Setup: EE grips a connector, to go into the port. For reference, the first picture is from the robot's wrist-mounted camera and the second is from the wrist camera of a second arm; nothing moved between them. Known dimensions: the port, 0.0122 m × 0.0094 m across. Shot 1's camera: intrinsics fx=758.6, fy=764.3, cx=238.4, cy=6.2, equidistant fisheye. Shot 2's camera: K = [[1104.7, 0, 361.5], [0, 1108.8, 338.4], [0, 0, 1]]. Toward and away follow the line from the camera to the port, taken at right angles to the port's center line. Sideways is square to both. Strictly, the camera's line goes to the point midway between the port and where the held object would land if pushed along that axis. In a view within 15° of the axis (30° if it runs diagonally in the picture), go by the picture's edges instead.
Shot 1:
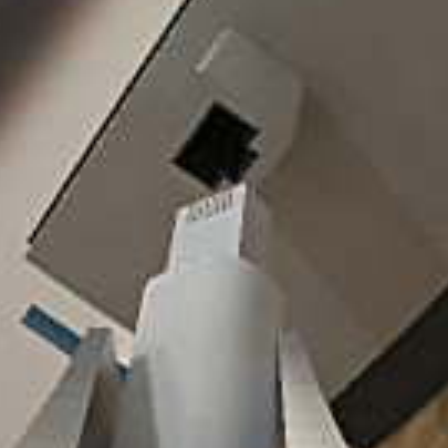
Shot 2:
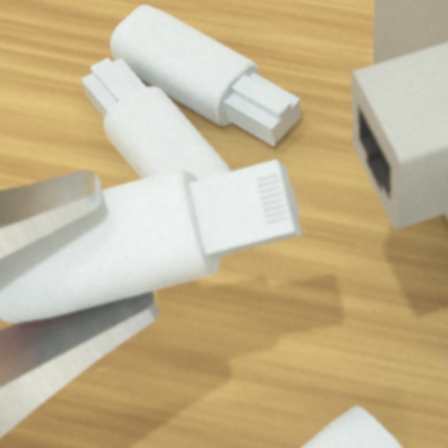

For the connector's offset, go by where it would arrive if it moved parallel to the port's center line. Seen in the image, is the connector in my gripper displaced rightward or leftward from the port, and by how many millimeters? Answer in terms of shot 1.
Rightward, 5.1 mm
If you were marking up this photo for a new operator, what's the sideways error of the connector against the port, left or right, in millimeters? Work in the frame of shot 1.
Right, 5.1 mm
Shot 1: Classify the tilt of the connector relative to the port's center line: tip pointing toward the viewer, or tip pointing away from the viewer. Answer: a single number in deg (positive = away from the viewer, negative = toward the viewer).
-17
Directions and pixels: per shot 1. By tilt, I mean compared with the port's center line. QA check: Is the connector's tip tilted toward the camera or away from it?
The tip is tilted 17° toward the camera.
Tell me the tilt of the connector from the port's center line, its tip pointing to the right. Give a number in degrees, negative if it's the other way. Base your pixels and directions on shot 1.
-10
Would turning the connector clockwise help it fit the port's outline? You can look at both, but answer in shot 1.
No.
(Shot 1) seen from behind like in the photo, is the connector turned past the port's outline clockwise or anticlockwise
clockwise
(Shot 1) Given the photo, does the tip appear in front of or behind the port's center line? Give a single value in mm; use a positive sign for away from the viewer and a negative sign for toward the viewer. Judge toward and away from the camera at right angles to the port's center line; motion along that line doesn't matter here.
1.7
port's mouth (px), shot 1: (214,147)
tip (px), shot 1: (224,209)
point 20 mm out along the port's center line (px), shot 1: (187,204)
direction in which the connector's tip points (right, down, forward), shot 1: [0.08, -0.53, 0.85]
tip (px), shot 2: (290,198)
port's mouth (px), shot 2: (374,152)
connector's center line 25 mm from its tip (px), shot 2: (144,236)
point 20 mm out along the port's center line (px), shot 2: (255,191)
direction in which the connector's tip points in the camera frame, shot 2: [0.96, -0.23, -0.14]
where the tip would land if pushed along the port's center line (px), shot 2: (373,171)
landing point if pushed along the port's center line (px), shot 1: (240,168)
